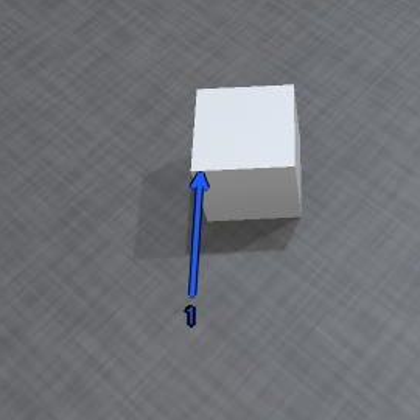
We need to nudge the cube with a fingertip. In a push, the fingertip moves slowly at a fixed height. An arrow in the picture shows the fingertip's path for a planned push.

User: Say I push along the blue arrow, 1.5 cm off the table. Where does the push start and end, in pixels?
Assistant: From (192, 294) to (200, 174)

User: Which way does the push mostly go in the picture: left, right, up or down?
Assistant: up

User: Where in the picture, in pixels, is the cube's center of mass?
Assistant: (250, 154)

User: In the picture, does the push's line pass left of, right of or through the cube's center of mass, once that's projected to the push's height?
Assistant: Left of it

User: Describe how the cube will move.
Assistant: It slides, and turns clockwise by about 25° (seen from above).
